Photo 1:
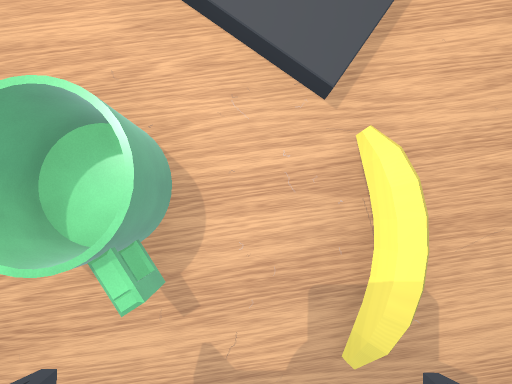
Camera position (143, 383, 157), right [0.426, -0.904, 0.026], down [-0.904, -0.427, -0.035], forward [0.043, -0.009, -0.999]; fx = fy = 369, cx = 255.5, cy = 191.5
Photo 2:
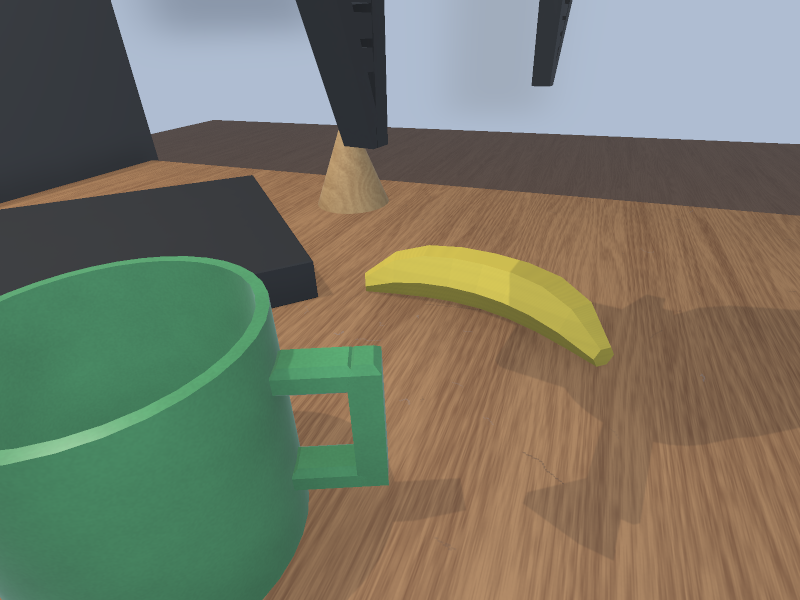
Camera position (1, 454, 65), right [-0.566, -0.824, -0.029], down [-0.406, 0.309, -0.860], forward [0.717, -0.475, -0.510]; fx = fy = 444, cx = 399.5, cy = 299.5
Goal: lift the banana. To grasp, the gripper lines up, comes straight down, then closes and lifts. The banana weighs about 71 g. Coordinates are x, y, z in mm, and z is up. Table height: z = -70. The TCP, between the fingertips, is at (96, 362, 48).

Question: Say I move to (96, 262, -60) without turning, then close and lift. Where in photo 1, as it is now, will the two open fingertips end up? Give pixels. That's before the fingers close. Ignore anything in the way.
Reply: (309, 365) and (488, 367)

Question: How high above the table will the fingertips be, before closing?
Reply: 10 mm

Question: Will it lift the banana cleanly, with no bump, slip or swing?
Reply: No

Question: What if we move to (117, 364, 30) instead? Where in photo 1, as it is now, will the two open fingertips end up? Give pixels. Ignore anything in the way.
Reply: (106, 296) and (418, 300)
